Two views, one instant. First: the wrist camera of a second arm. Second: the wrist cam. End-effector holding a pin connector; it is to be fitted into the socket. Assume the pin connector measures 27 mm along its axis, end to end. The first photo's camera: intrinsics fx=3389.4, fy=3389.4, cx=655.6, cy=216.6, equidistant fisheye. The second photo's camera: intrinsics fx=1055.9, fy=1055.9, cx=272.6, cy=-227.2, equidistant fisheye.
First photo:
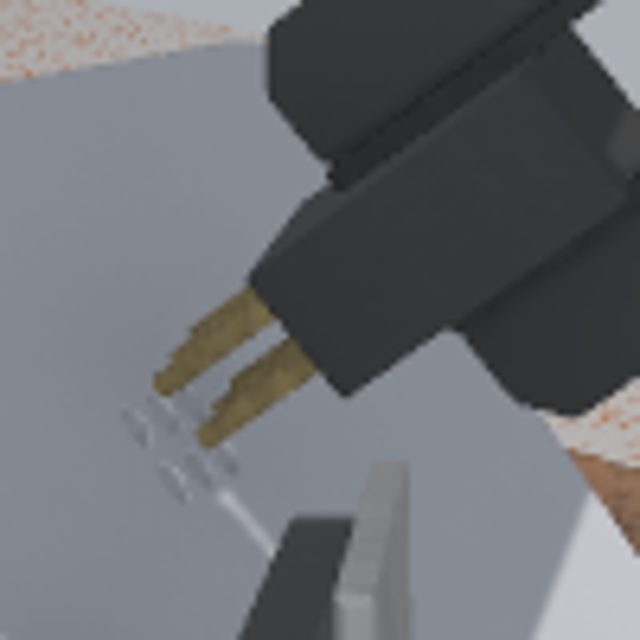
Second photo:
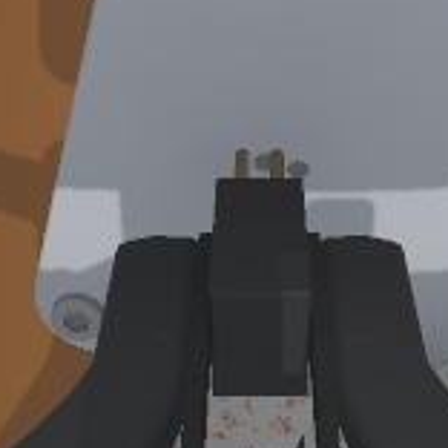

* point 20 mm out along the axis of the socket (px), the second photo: (276, 308)
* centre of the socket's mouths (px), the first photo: (183, 441)
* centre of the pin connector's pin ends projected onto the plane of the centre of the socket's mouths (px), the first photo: (178, 404)

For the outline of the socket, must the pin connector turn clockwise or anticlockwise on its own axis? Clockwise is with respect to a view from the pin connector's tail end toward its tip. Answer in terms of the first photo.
clockwise
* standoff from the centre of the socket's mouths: 2 mm
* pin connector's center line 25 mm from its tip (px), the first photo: (565, 123)

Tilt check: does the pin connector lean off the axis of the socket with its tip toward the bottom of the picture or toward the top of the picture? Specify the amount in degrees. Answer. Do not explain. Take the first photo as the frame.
0°
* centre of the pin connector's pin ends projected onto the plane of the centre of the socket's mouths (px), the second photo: (259, 175)
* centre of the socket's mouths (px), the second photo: (272, 194)
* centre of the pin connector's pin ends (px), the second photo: (259, 183)

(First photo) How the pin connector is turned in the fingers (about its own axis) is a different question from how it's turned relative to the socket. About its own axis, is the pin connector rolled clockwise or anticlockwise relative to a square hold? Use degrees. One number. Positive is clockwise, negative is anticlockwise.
0
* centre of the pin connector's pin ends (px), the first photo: (200, 388)

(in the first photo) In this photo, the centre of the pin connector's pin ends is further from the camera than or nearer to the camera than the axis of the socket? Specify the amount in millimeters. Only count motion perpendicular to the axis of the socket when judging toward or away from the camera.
further, 2 mm
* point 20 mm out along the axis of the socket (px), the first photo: (475, 231)
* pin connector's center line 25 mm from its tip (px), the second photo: (260, 335)

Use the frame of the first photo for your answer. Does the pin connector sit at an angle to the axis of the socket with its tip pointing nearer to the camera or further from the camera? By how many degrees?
further, 1°

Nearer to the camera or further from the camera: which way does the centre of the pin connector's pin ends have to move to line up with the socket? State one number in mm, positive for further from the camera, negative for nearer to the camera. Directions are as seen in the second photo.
+2

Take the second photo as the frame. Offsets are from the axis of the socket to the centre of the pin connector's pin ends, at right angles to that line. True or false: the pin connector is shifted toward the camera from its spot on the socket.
True
